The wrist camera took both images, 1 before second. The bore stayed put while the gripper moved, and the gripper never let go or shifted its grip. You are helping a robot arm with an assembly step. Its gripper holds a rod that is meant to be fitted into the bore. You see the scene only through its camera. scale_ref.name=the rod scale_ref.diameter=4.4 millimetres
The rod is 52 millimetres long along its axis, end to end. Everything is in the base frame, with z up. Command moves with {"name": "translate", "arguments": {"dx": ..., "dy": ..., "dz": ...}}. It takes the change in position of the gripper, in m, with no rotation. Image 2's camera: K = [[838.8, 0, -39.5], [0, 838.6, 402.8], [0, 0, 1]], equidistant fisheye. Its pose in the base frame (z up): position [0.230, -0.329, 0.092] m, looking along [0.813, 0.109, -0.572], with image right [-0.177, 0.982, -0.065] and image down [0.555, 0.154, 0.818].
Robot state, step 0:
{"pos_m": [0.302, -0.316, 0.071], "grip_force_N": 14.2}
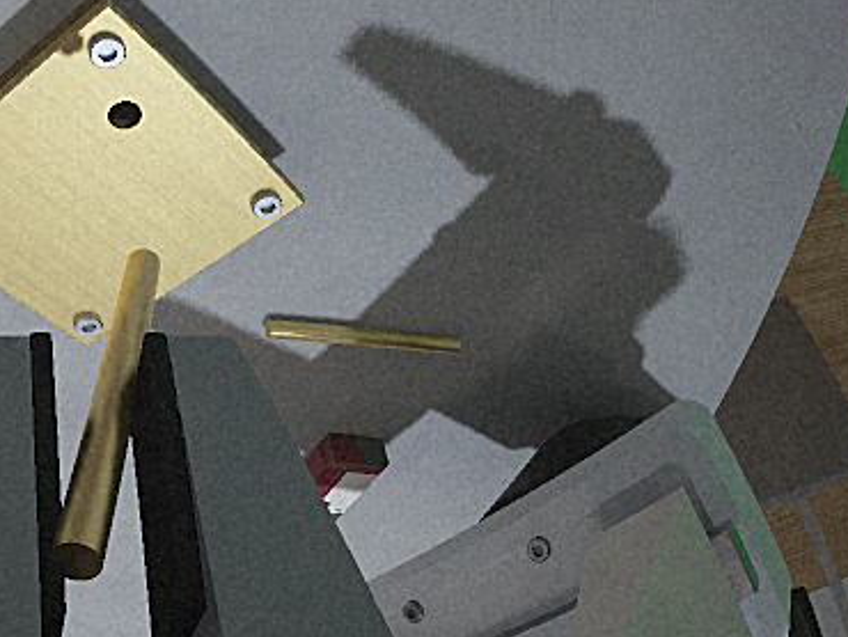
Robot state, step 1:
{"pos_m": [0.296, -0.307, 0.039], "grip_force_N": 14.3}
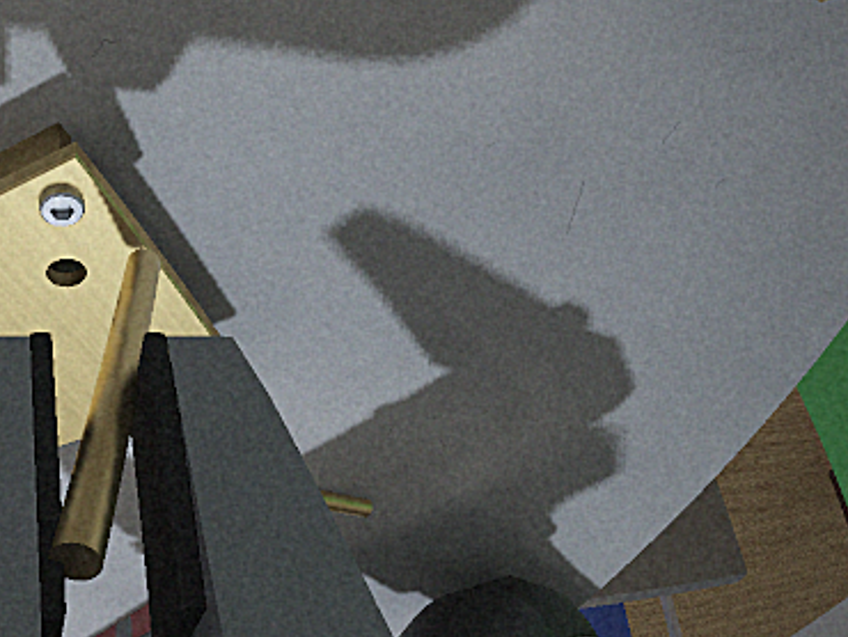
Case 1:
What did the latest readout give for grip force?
14.3 N
